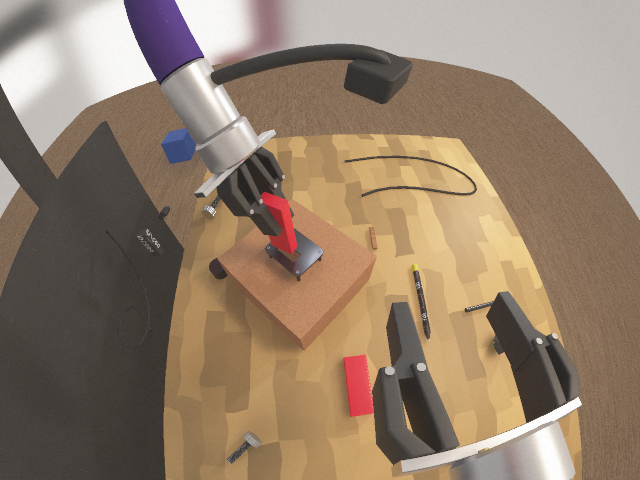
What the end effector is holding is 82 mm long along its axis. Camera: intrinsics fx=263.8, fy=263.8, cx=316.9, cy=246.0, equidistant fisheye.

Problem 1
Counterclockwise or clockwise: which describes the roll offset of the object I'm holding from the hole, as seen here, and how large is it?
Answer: Counterclockwise, 13°.
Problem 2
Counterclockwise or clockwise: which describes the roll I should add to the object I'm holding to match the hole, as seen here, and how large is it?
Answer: Clockwise, 13°.
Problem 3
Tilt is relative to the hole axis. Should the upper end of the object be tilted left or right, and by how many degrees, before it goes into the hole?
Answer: Right, 2 degrees
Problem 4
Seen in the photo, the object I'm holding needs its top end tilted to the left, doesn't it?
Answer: No
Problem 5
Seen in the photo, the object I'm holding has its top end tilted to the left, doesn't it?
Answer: Yes
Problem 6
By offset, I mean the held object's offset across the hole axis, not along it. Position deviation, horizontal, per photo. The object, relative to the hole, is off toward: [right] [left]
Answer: Left
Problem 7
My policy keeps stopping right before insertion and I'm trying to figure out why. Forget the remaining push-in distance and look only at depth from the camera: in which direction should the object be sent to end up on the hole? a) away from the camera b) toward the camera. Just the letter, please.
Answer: b
